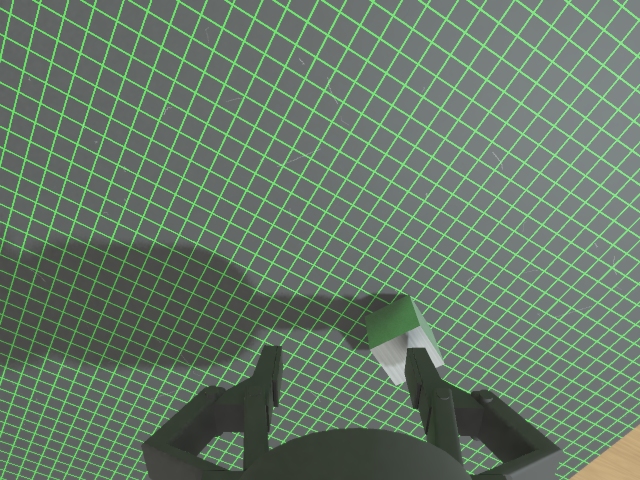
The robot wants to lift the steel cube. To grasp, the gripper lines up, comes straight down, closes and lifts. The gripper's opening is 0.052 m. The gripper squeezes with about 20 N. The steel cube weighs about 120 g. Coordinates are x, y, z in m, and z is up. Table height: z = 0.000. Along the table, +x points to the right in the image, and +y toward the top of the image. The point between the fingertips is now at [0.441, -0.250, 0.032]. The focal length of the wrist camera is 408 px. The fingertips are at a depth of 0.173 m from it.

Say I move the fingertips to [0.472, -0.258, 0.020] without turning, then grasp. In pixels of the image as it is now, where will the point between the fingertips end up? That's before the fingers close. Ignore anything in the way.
[409, 355]

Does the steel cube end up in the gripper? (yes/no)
yes

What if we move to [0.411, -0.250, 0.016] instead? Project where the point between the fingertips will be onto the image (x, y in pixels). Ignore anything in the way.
[277, 333]

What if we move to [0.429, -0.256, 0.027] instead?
[316, 361]

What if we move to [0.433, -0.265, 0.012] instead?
[324, 354]
